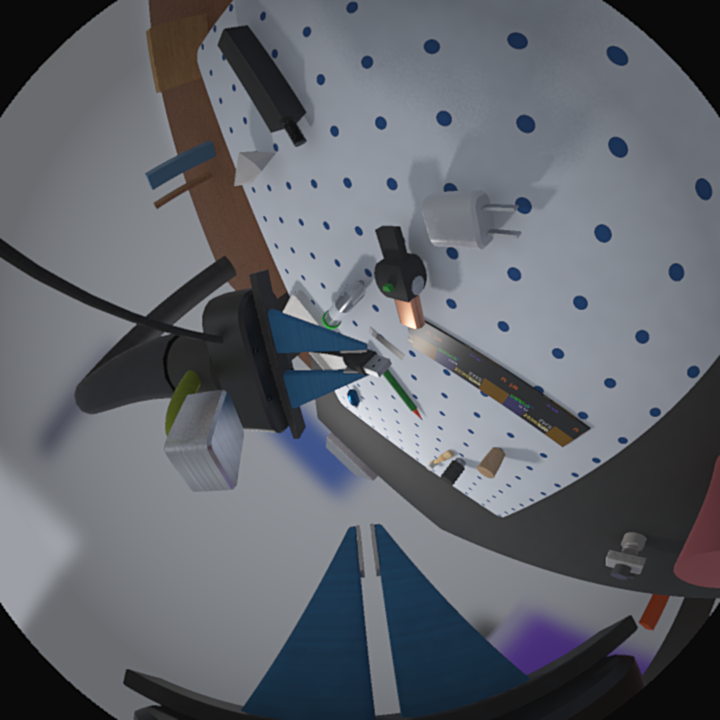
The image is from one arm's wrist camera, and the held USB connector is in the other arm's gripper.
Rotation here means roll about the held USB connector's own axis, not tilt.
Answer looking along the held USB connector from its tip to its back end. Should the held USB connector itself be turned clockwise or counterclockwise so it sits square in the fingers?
clockwise
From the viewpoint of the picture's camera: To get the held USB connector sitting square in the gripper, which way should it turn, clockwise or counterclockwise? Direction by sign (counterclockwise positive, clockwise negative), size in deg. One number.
-20
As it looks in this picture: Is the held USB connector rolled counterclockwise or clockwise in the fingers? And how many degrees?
counterclockwise, 20 degrees
